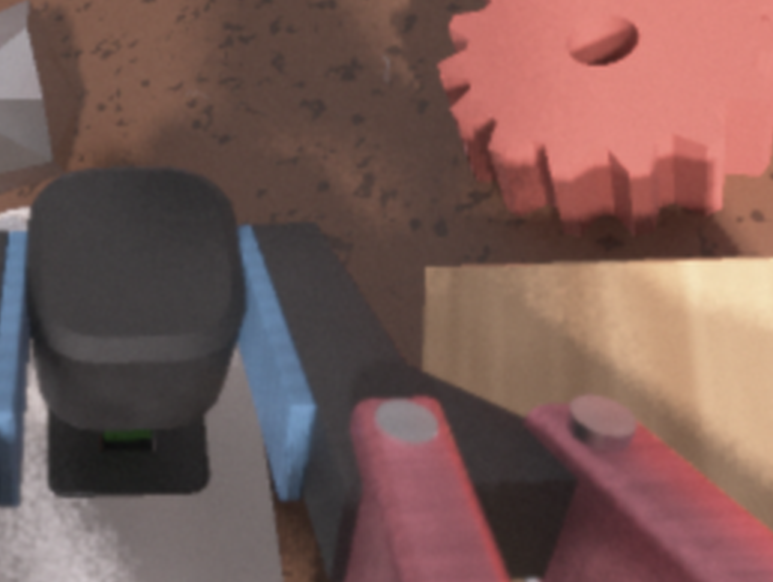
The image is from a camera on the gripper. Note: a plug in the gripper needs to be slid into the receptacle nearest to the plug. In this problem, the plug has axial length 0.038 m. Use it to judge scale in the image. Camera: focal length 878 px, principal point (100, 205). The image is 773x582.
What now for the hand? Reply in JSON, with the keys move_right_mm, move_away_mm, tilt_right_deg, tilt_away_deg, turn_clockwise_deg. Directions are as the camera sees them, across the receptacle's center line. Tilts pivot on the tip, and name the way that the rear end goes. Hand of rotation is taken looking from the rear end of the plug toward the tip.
{"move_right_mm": 0.1, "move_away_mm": -0.2, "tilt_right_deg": 0, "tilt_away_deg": 0, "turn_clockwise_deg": 0}
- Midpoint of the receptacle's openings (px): (124, 397)
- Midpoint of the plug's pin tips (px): (124, 390)
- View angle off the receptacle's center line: 22.5 degrees
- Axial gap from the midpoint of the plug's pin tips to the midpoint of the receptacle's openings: 2.1 mm
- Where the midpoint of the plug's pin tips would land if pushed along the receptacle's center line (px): (124, 396)
